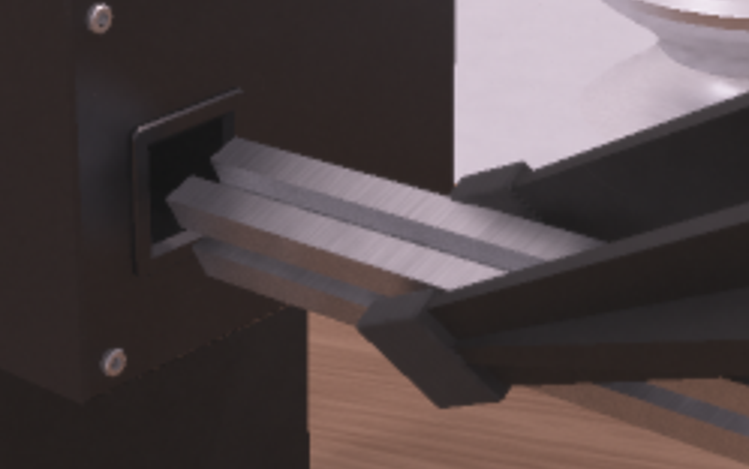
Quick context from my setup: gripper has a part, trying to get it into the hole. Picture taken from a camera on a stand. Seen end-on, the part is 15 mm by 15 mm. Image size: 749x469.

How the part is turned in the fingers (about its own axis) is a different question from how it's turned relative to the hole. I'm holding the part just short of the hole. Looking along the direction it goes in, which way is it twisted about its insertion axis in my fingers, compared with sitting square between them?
Clockwise
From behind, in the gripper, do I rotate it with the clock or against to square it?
against
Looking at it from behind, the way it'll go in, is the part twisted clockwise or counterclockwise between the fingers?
clockwise
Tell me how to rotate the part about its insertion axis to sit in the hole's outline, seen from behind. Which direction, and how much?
Clockwise, 23 degrees
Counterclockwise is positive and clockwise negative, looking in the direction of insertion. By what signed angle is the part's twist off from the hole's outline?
+23°
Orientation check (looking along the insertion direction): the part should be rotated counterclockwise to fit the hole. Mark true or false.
False
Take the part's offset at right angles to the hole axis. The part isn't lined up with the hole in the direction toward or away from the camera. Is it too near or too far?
Too near
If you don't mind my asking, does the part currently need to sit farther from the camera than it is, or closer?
farther
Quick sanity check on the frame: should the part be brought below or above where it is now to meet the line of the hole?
Above
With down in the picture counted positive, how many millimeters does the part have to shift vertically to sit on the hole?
-1.8 mm
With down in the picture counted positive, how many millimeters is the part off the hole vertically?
1.8 mm
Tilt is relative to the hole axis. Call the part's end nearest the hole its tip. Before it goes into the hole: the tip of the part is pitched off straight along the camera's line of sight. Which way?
Away from the lens
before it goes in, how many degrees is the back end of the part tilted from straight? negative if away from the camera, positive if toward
+11°
